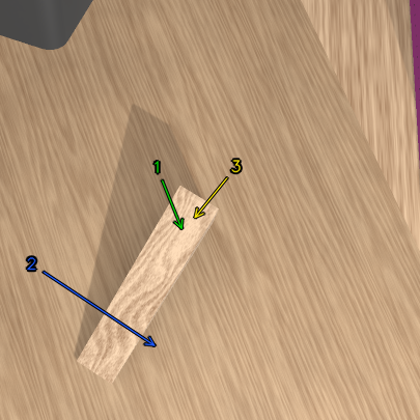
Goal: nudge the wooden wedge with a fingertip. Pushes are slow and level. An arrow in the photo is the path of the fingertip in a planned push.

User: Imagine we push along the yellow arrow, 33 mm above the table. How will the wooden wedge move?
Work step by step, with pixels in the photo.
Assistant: The push goes from (227, 178) to (195, 217).
In the photo, it goes mostly down.
The center of mass is at (160, 264).
The push's line passes through the center of mass.
Pushing down, through the center of mass, slides it with almost no turn.
Answer: It slides along with almost no turn.
